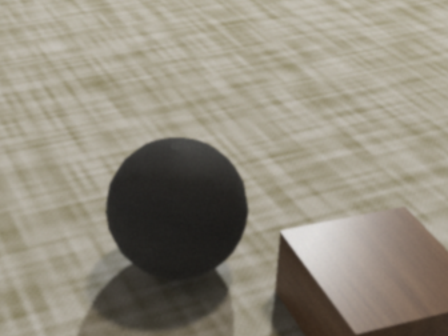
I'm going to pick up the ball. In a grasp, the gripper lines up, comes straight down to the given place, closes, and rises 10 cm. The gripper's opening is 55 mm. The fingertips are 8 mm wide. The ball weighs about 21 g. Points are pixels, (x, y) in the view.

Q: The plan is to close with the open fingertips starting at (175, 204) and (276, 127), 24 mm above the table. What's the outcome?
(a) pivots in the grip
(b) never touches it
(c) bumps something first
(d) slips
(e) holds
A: c
